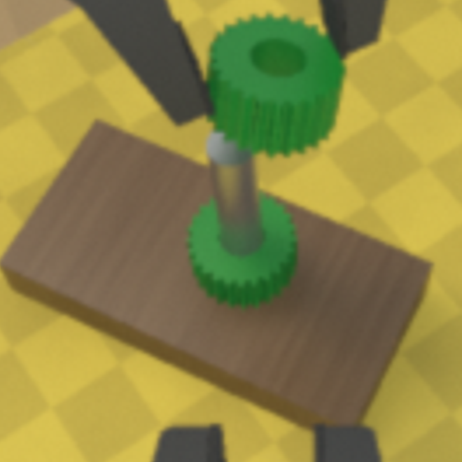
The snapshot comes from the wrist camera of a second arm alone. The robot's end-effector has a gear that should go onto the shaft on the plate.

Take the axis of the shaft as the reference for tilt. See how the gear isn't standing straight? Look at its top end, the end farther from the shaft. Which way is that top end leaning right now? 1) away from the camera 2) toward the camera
1

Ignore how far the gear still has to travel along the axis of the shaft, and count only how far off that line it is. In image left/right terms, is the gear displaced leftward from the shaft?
No

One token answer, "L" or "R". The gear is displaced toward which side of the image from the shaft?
R

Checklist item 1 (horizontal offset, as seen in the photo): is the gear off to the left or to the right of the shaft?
Right

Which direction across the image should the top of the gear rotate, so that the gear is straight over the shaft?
Left
